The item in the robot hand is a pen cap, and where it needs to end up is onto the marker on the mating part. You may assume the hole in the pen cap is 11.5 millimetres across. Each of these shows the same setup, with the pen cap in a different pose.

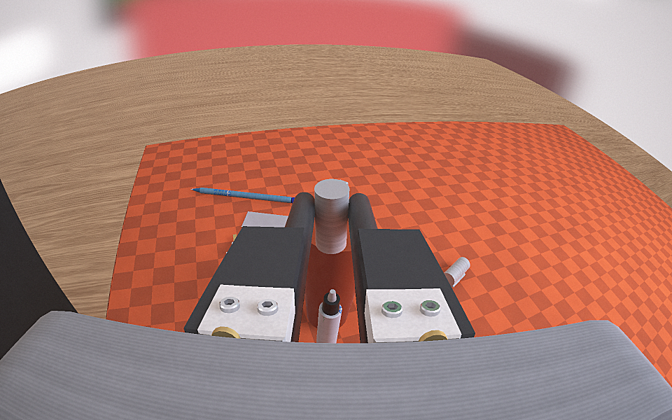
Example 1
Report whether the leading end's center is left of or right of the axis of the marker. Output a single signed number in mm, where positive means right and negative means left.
-3.7
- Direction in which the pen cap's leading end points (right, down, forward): [-0.02, 0.78, 0.62]

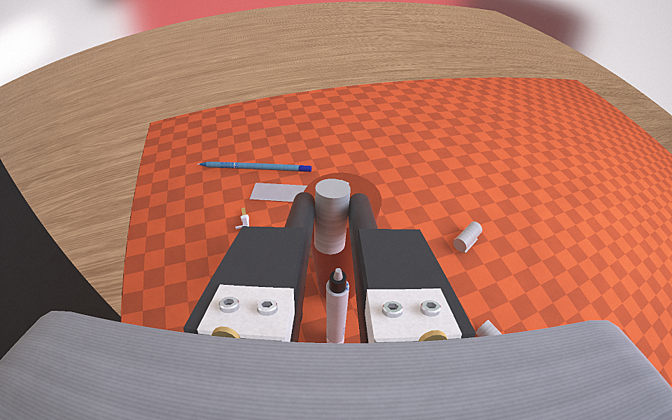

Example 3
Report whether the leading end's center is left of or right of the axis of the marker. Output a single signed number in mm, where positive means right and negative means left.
-4.8
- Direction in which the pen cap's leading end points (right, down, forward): [-0.06, 0.79, 0.61]

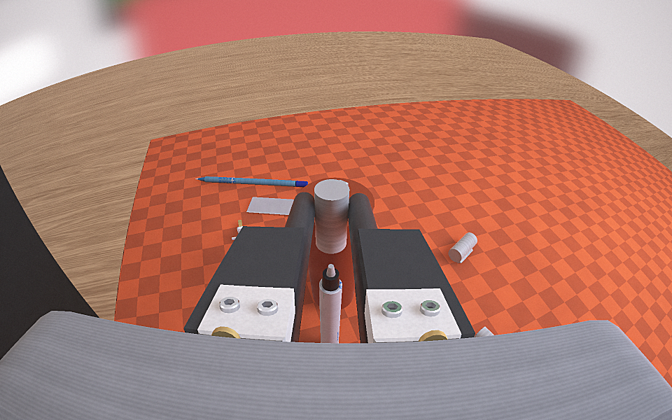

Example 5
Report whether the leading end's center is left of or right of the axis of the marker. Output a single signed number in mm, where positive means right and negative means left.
-0.2
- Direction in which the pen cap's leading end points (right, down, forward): [-0.02, 0.76, 0.65]

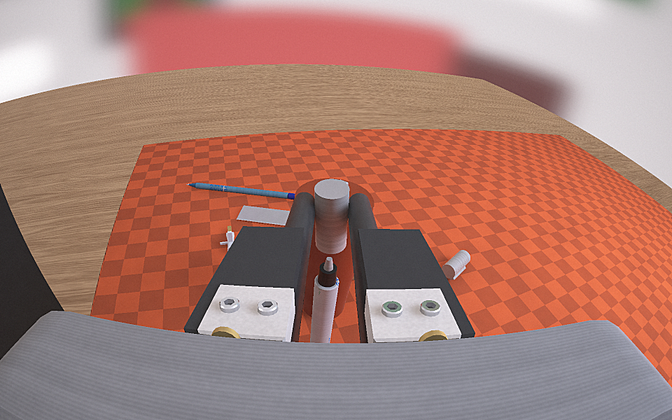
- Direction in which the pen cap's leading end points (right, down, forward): [-0.02, 0.78, 0.62]

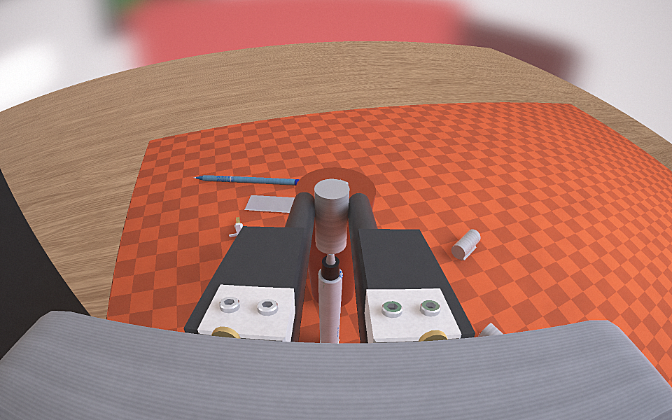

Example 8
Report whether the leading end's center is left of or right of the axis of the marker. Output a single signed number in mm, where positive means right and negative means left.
0.0
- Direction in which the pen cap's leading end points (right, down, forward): [-0.02, 0.78, 0.62]

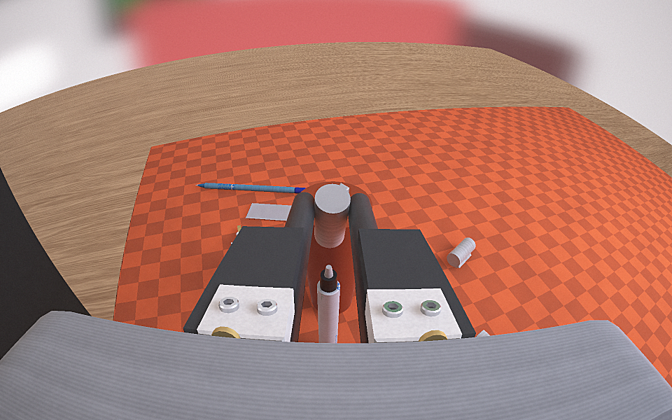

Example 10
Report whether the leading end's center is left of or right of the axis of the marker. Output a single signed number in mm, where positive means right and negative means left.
0.1
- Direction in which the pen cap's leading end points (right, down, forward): [-0.06, 0.54, 0.84]

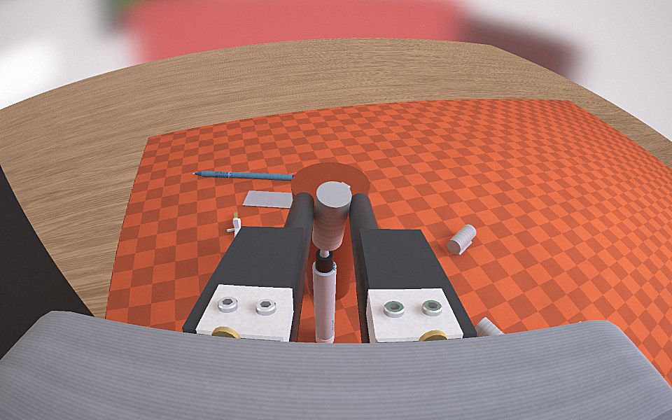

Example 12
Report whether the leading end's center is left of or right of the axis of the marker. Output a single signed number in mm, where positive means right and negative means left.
1.4
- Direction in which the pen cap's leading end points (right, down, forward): [-0.11, 0.65, 0.75]

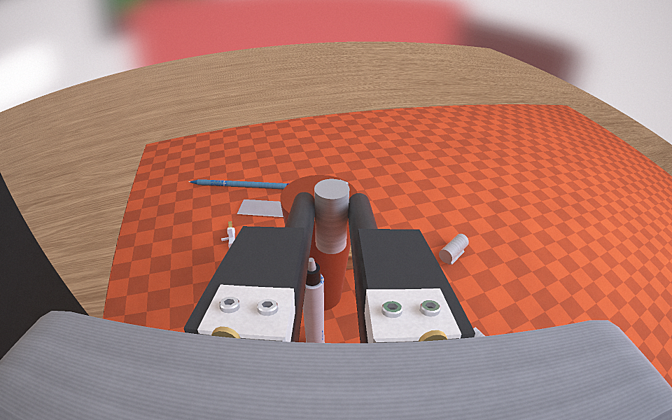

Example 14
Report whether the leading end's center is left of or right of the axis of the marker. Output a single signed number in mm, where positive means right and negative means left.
10.1
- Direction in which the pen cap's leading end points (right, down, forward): [-0.02, 0.78, 0.62]
